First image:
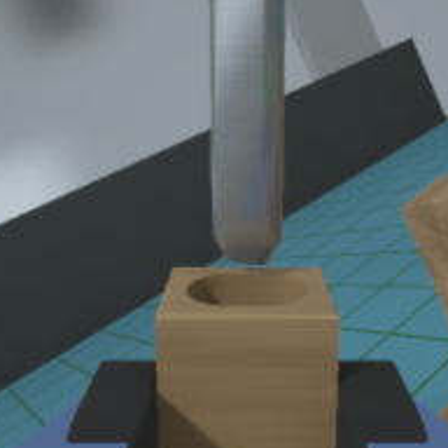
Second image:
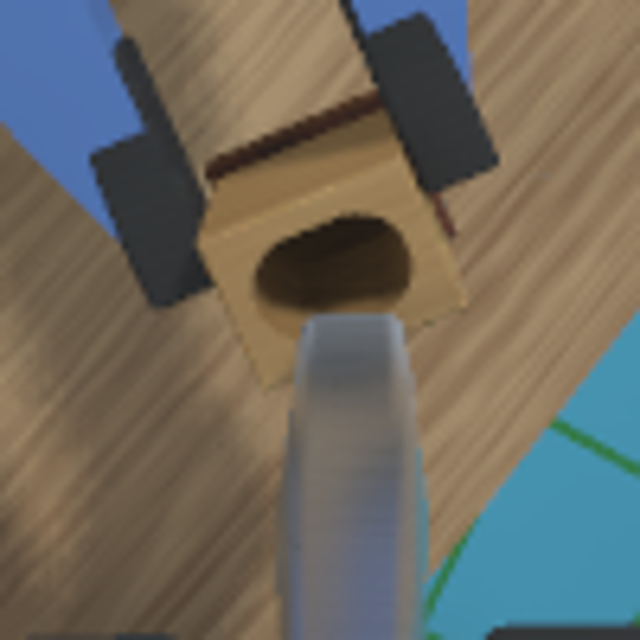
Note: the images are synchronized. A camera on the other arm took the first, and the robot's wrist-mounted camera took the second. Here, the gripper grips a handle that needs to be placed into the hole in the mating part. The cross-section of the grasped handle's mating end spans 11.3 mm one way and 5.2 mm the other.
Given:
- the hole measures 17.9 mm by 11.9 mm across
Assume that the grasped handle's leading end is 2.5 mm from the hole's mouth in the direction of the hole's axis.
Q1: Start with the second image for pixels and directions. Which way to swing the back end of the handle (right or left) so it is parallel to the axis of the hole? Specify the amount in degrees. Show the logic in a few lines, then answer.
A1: Leading end at (352, 328)
50 mm back along its center line: (352, 488)
If it were straight, that would be at (364, 514)
The difference has a component of 11.1 px left
At about 13.01 px/mm, that's 11.1 / 13.01 = 0.9 mm
Its back end leans asin(0.9 / 50) = 1° that way, so its leading end points right
So: Right, 1°
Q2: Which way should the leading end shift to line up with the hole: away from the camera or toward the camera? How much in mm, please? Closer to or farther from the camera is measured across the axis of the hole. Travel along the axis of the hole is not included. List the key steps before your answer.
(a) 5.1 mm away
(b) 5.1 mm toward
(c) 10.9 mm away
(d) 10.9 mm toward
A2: The second image: leading end at (352, 328), hole at (332, 277)
The first image: leading end at (246, 259), hole at (247, 288)
Let g be the gap along the axis, d the offset away from the second image's camera, and s the offset to the right in the second image
s ≈ 2.0 mm
In the second image it looks 5.5 mm out along the axis: 0.25 g + 0.97 d - 0.02 s = 5.5
In the first image it looks 4.4 mm out along the axis: 0.92 g + 0.36 d + 0.14 s = 4.4
Solving: g = 2.5 mm, d = 5.1 mm
So: b
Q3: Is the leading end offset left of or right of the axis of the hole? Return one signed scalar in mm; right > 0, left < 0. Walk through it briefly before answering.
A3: Leading end at (352, 328), hole at (332, 277)
Gap along the axis ≈ 2.5 mm
Pushed straight in, it lands at (352, 321)
Its miss has a component of 18.6 px right
Scale that way ≈ 9.16 px/mm
Offset = 18.6 / 9.16 = 2.0 mm
So: 2.0
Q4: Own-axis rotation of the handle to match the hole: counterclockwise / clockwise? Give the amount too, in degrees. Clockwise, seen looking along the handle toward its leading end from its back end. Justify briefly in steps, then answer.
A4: Across its leading end, its midline runs from (321, 328) to (384, 327)
Matched to the hole, that would run from (324, 340) to (381, 316)
So it's rolled about 22° clockwise
So: Counterclockwise, 22°
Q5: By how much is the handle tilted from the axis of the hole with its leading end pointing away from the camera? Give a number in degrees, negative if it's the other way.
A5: 2
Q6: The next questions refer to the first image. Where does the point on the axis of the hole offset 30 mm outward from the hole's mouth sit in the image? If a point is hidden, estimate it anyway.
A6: (247, 83)
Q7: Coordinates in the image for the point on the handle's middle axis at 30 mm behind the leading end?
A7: (246, 64)
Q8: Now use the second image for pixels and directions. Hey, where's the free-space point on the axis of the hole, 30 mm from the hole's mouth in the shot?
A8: (333, 362)
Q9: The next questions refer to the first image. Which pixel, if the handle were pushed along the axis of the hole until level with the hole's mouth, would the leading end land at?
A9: (246, 275)
